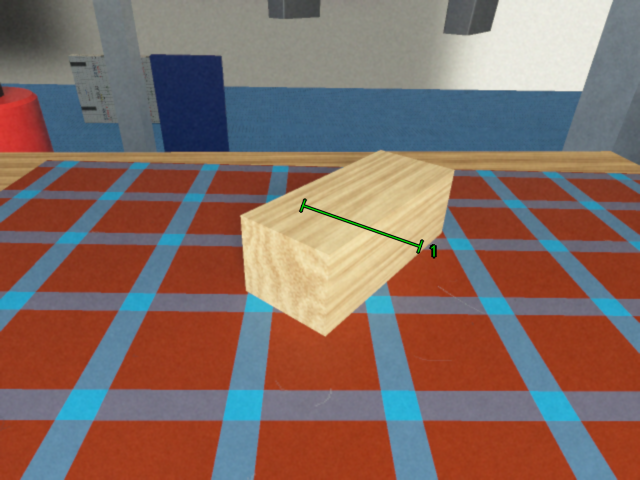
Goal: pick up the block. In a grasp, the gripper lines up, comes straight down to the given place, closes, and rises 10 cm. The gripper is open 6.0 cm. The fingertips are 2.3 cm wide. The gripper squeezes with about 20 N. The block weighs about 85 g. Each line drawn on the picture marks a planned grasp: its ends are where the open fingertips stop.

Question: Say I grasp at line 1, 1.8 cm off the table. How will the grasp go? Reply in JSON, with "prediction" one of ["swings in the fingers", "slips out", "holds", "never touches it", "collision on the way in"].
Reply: {"prediction": "holds"}
